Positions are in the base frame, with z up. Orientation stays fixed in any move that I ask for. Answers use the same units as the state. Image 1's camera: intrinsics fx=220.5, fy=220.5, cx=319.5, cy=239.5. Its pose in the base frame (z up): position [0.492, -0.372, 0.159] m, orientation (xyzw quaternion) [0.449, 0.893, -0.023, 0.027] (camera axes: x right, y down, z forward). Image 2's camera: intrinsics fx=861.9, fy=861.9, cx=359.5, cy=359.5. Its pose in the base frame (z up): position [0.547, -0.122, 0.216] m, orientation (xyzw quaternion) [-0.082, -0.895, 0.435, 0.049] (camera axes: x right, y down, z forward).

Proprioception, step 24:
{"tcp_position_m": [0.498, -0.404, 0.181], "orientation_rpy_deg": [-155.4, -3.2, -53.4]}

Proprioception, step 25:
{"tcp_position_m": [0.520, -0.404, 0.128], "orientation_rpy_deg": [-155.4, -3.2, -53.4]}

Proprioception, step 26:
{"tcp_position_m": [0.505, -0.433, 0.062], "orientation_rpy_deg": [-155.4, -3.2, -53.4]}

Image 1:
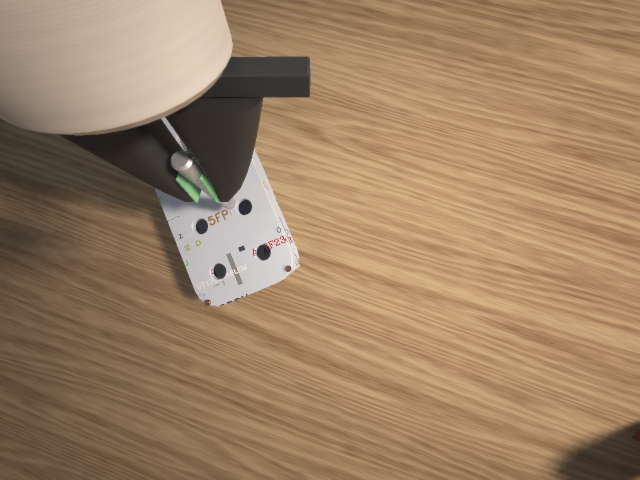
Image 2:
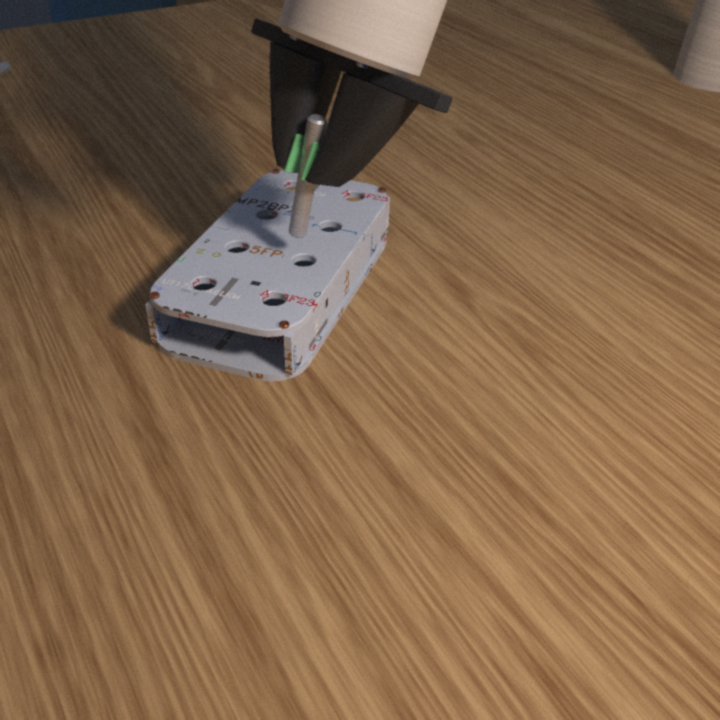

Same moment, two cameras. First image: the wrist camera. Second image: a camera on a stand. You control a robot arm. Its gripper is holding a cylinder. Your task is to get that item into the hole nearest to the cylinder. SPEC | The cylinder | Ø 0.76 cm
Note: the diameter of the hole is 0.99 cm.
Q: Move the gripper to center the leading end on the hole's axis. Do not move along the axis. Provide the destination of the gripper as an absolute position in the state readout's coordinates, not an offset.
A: [0.503, -0.430, 0.062]
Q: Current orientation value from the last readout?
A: [-155.4, -3.2, -53.4]
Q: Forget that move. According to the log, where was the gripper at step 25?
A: [0.520, -0.404, 0.128]
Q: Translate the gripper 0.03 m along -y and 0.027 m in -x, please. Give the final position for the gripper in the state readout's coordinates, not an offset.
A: [0.478, -0.463, 0.062]
